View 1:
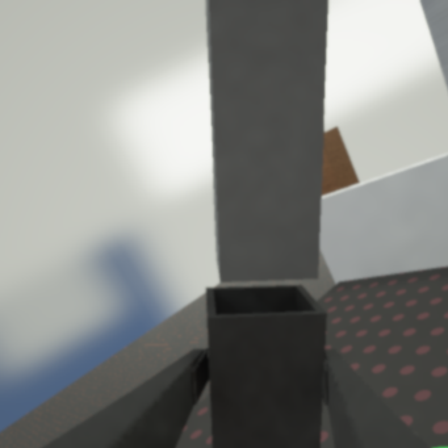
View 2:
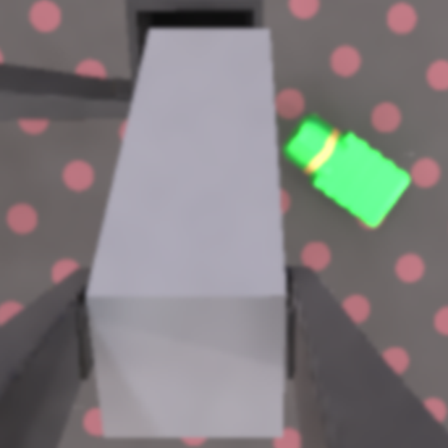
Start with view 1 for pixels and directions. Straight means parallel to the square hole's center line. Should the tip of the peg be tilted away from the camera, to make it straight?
No

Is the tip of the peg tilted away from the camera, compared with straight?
Yes

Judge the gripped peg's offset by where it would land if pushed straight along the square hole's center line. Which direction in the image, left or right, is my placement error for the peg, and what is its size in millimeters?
Right, 1.0 mm

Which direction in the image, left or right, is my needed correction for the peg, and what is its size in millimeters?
Left, 1.0 mm

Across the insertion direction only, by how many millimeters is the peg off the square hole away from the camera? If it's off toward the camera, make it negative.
+4.8 mm

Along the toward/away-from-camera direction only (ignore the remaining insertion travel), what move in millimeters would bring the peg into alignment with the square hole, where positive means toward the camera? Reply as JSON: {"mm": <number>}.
{"mm": 4.8}

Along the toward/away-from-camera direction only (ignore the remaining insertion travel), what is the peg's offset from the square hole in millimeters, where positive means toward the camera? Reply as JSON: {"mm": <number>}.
{"mm": -4.8}
